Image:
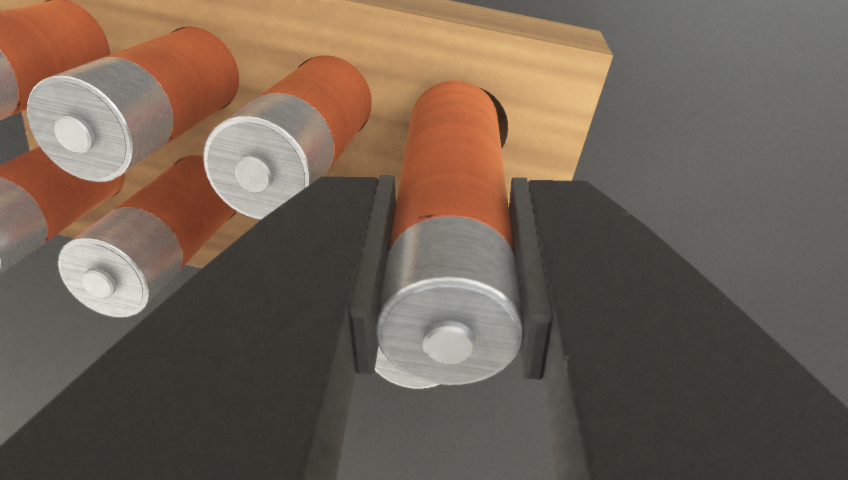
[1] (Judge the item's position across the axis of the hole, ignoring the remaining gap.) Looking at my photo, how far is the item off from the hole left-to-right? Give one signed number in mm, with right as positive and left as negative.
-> -2.1 mm

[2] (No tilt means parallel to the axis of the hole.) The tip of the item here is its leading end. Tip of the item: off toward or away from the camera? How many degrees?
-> Toward, 3°

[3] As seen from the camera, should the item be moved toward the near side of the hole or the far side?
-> far

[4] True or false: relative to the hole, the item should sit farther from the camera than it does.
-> True

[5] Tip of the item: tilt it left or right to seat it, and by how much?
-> Right by 7°

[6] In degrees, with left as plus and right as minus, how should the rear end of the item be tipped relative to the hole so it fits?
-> +7°
